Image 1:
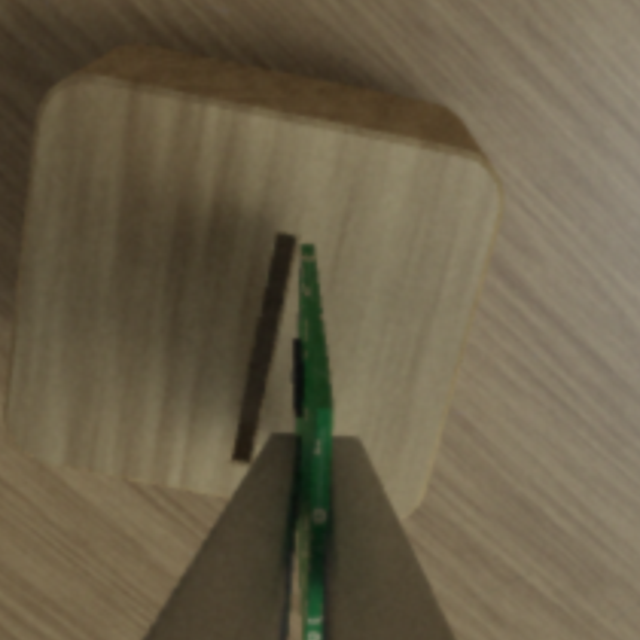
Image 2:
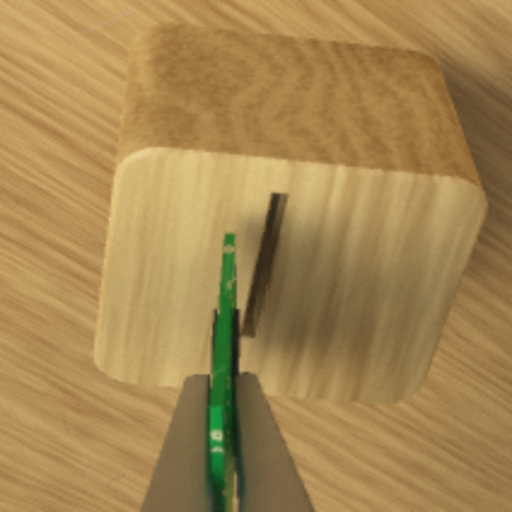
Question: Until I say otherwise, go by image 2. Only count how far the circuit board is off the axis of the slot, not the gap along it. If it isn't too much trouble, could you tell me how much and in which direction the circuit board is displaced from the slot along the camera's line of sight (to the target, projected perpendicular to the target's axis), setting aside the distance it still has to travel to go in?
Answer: 2 mm away from the camera
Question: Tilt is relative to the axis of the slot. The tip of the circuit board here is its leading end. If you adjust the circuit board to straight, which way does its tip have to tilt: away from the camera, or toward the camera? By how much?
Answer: Toward the camera, 9 degrees
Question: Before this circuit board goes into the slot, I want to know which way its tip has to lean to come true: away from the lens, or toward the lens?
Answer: Toward the lens
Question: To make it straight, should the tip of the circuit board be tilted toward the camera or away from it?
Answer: The tip should be tilted 9° toward the camera.
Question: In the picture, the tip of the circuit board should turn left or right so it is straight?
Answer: left
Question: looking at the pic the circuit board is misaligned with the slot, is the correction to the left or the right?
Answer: to the right
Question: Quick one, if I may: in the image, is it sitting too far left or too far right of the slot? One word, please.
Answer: left
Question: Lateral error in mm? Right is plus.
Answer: -5 mm
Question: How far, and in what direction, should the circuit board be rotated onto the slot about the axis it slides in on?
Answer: 10 degrees clockwise
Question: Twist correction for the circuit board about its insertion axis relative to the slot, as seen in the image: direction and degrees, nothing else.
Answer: clockwise 10°
